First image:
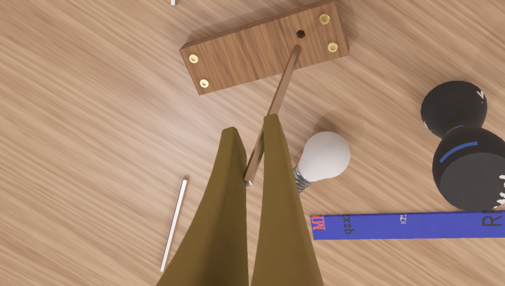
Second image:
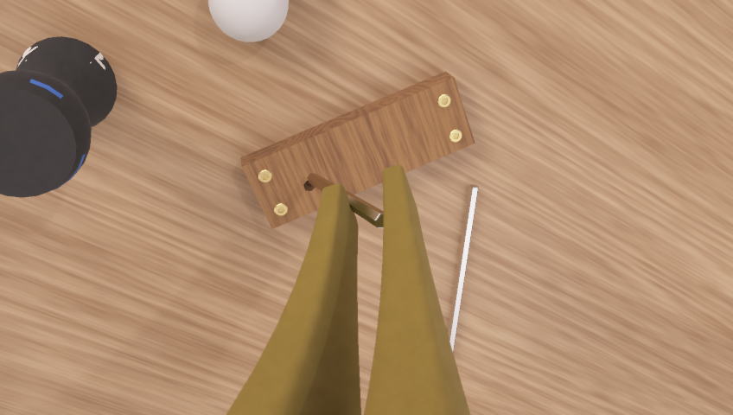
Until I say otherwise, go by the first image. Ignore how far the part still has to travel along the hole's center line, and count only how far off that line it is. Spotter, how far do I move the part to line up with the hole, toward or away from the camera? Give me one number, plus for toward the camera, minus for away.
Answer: +4.2 mm

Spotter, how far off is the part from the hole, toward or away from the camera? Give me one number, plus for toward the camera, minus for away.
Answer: -4.2 mm

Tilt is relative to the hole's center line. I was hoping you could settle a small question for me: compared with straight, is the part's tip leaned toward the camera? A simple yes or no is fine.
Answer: Yes
